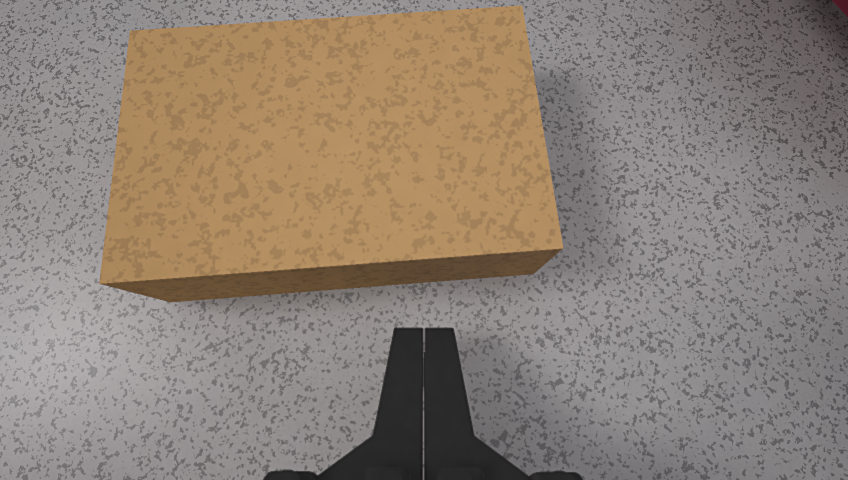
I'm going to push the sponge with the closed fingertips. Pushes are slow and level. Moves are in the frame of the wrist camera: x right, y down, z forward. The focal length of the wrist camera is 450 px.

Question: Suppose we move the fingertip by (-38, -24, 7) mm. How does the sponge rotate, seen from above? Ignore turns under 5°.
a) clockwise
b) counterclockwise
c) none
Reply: a

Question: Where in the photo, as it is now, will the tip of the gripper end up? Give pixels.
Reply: (270, 246)

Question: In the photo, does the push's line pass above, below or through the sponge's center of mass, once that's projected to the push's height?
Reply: Below it
